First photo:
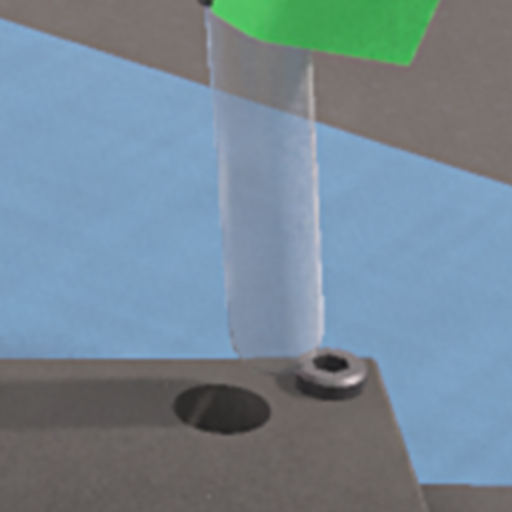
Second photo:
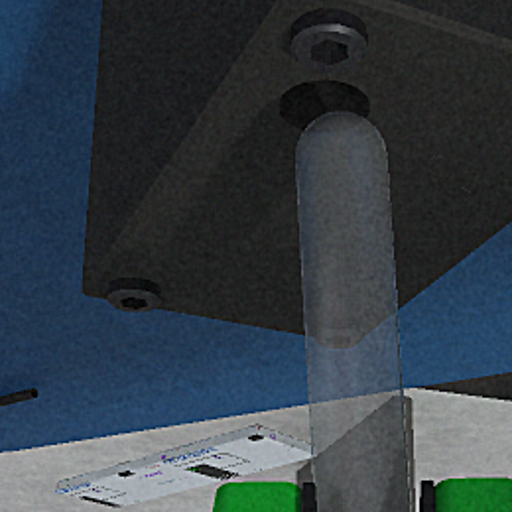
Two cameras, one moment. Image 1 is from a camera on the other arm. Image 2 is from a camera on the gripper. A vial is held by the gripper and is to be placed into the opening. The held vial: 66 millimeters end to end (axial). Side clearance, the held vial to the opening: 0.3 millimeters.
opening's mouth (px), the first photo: [221, 408]
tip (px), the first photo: [277, 364]
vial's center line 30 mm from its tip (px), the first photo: [261, 78]
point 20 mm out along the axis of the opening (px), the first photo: [239, 209]
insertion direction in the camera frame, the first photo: [-0.03, 0.81, 0.58]
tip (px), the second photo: [338, 115]
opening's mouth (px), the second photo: [324, 107]
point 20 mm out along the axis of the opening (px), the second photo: [325, 294]
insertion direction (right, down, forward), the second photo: [-0.02, -0.94, 0.35]
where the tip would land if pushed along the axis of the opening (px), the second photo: [338, 78]
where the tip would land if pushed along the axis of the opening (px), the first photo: [273, 403]

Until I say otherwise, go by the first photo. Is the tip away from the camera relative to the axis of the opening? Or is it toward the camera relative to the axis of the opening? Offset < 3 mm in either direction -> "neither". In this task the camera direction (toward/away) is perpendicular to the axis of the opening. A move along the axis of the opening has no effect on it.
neither

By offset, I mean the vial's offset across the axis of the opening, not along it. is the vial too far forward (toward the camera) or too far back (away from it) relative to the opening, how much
too far back, 1.8 mm

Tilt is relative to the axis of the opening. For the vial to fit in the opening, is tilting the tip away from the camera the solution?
No

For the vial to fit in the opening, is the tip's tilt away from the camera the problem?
Yes

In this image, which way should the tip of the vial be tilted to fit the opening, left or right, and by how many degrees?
Left, 7 degrees

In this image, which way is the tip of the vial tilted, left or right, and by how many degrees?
Right, 7 degrees
